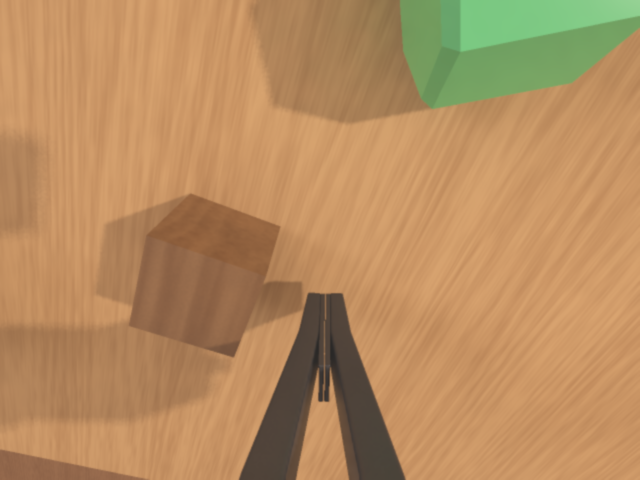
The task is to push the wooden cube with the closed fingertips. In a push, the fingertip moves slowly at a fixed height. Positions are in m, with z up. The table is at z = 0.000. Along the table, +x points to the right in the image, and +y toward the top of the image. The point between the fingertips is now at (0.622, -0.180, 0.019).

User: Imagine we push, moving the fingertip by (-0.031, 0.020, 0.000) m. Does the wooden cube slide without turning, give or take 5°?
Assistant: No

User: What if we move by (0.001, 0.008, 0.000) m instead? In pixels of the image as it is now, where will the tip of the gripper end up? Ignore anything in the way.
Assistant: (328, 294)

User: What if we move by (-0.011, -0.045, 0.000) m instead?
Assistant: (301, 385)

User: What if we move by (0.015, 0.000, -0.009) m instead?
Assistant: (360, 297)

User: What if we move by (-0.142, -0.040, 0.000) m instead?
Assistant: (24, 373)
